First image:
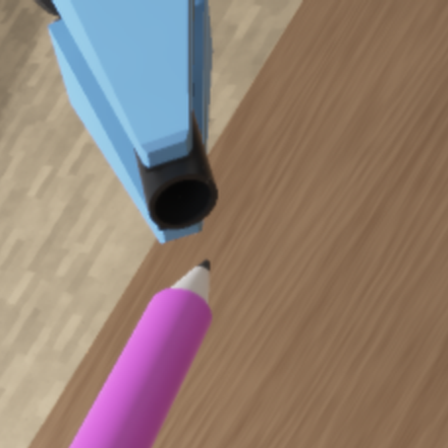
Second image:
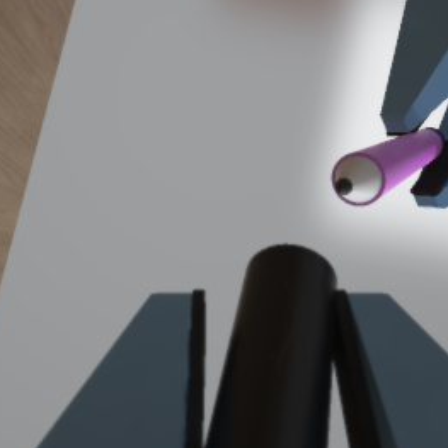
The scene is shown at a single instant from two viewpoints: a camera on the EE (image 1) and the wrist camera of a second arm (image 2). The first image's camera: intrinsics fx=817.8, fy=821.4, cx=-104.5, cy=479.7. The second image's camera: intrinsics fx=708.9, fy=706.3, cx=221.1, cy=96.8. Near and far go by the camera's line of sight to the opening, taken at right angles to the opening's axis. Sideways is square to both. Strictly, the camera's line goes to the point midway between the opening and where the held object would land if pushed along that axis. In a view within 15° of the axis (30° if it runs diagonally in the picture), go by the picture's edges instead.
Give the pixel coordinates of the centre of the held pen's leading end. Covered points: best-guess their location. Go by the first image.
[206, 261]
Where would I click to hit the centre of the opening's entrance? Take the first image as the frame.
[182, 202]
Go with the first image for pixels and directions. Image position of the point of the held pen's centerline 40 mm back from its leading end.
[130, 409]
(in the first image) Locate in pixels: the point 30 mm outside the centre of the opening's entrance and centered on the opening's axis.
[211, 311]
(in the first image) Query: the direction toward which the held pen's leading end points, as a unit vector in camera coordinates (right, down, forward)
[0.49, -0.70, 0.52]
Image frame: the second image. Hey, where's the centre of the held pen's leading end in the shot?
[338, 189]
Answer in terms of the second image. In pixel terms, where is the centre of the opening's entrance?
[291, 281]
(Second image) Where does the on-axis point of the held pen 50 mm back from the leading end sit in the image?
[389, 163]
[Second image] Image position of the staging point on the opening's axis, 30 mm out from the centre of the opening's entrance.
[307, 171]
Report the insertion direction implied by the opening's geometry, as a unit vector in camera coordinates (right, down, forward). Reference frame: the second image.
[-0.18, 0.44, -0.88]
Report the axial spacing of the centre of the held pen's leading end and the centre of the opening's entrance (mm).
23.7 mm
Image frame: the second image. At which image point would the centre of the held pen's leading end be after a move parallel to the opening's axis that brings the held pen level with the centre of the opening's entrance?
[332, 280]
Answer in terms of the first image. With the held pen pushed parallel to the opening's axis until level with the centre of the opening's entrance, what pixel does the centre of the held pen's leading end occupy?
[184, 177]
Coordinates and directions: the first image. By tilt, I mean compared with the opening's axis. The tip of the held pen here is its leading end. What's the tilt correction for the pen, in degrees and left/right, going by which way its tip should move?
23.3° left
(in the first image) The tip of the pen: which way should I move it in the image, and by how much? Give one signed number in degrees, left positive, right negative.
23.3°
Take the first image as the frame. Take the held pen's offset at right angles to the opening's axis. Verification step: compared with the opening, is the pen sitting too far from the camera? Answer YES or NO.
NO
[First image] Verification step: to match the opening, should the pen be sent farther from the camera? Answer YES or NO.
YES
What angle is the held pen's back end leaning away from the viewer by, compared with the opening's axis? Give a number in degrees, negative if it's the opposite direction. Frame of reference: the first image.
-16.4
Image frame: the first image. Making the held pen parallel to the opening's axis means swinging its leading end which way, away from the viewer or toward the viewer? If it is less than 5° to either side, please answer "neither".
toward
